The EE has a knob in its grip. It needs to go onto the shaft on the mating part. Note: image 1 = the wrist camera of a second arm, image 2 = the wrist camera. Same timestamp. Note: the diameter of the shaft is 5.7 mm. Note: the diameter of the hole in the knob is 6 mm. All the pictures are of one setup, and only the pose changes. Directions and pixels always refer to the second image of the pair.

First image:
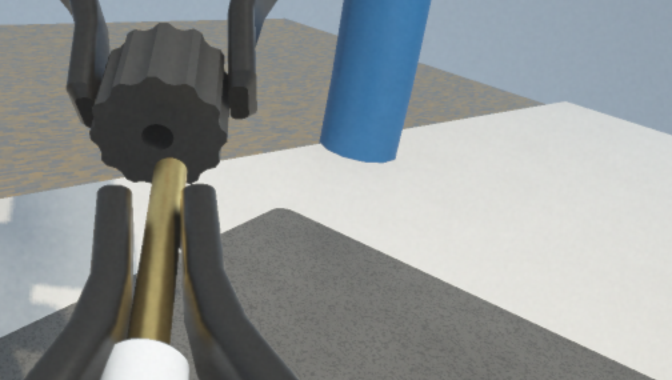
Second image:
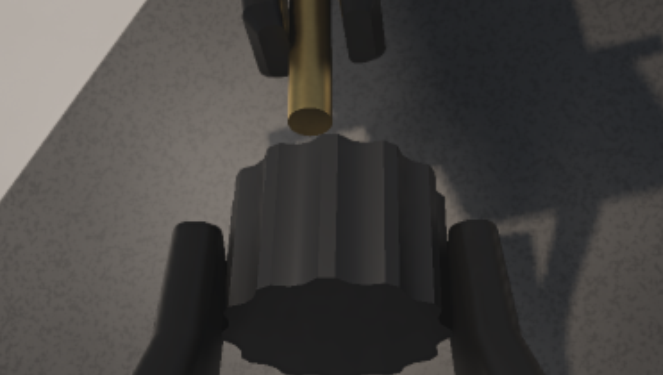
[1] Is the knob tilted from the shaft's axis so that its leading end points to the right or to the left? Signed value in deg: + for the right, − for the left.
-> 2
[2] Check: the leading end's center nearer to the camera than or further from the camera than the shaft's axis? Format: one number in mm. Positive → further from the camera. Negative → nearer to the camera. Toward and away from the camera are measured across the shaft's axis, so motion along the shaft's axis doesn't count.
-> 0.9
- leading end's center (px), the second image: (338, 202)
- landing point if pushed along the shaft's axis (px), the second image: (337, 126)
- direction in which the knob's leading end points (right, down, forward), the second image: [0.01, -0.88, 0.47]

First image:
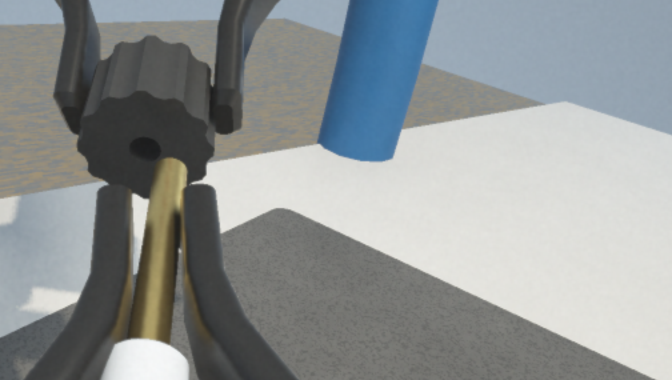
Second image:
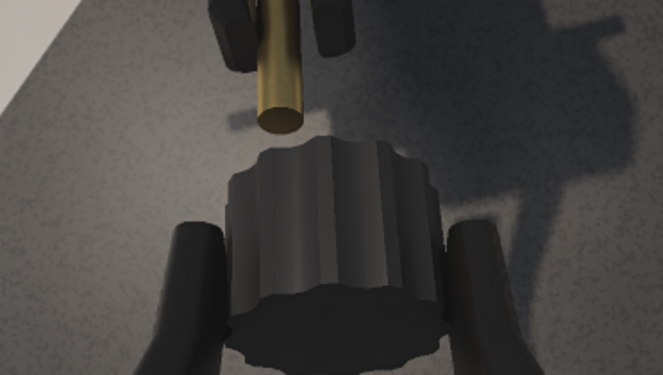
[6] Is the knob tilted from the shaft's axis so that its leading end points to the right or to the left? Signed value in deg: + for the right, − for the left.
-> 0
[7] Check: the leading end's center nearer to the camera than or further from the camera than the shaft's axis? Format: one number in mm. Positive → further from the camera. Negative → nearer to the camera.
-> 2.7
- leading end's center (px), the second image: (331, 201)
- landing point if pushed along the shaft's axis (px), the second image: (328, 132)
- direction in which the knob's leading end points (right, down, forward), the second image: [-0.06, -0.90, 0.44]

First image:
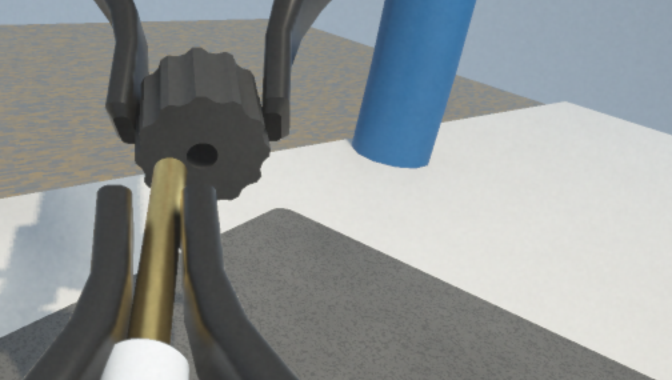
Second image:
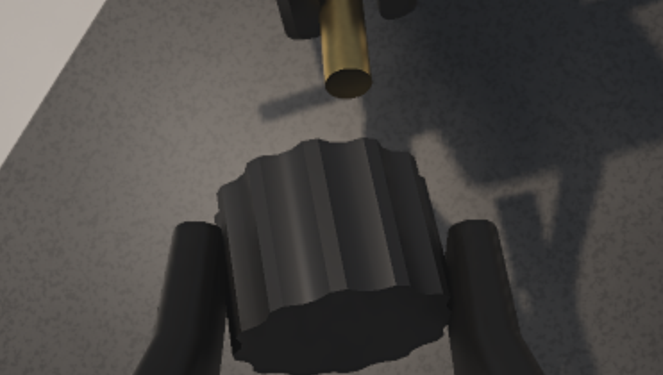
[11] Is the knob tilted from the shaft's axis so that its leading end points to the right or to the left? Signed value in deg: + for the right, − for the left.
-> -5
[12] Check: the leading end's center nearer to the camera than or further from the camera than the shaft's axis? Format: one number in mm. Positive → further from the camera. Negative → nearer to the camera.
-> 6.0
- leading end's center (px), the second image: (320, 200)
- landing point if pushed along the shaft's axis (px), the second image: (313, 117)
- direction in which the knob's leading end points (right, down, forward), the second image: [-0.18, -0.90, 0.39]

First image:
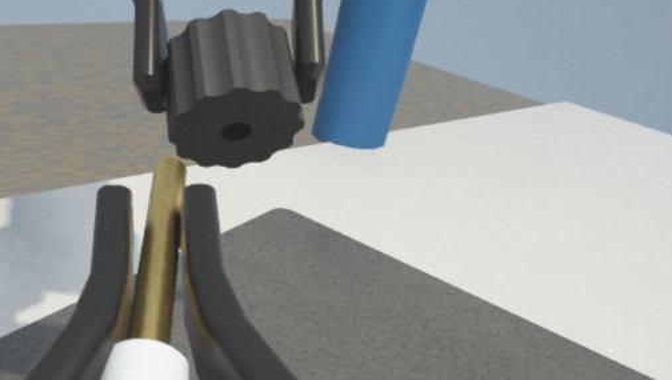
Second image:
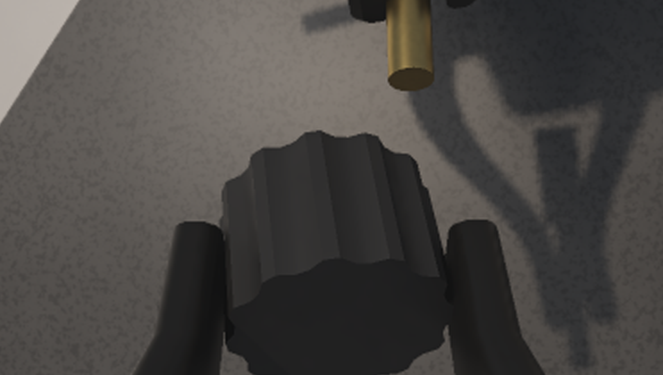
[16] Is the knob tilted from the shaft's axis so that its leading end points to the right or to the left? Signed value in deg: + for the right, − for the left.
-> -7
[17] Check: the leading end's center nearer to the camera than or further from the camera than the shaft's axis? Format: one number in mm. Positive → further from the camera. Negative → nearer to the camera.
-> 3.1
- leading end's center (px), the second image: (324, 208)
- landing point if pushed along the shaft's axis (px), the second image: (323, 94)
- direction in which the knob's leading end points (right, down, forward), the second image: [-0.13, -0.81, 0.57]

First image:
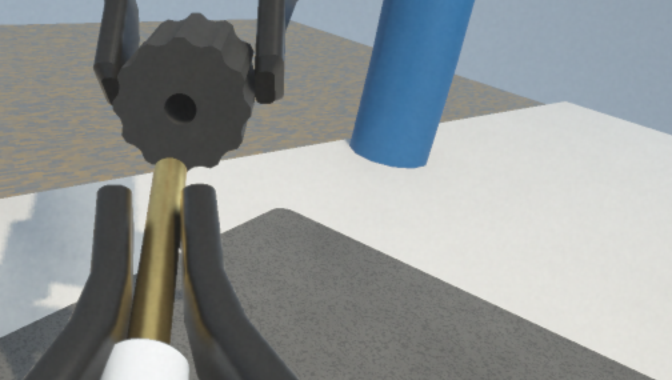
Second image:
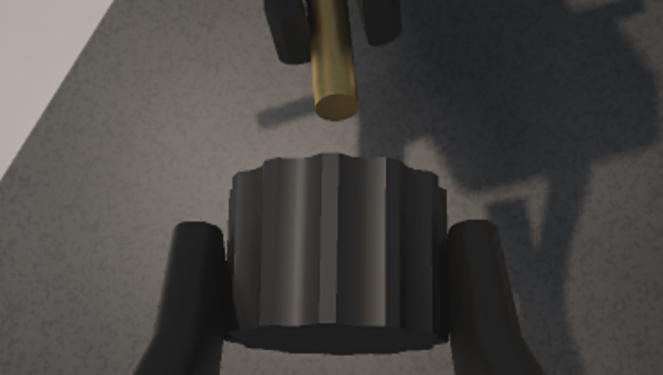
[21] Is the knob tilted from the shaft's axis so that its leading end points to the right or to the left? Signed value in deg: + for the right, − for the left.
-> 6
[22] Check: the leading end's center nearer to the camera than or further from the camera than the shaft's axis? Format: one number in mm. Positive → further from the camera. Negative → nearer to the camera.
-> -2.9
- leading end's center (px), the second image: (338, 192)
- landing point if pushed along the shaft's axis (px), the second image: (329, 94)
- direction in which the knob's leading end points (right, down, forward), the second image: [0.01, -0.98, 0.19]

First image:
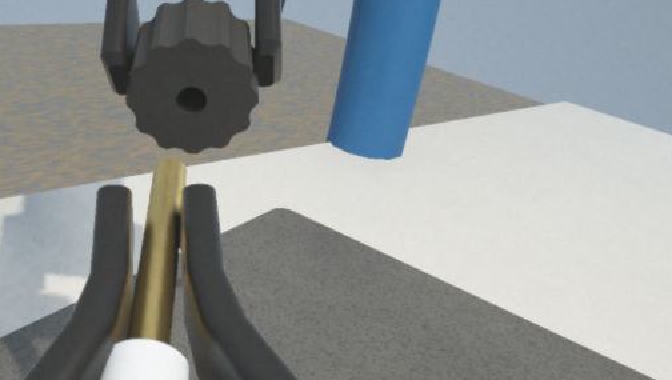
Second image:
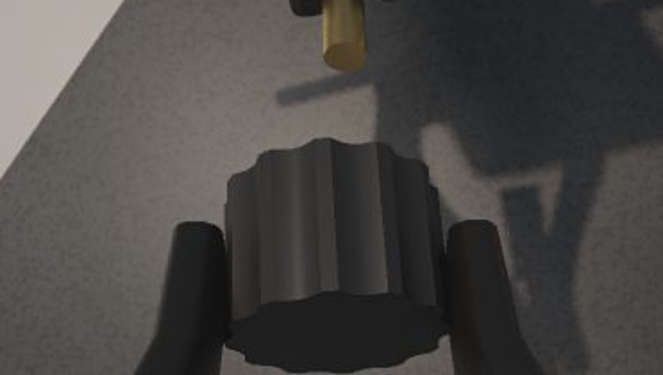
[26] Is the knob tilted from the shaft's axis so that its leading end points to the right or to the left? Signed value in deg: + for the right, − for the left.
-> -1
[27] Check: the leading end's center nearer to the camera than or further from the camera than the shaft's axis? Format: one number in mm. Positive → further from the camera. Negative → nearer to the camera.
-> -0.1
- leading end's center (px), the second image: (331, 199)
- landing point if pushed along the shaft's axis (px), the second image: (327, 57)
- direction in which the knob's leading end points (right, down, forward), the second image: [-0.06, -0.92, 0.40]
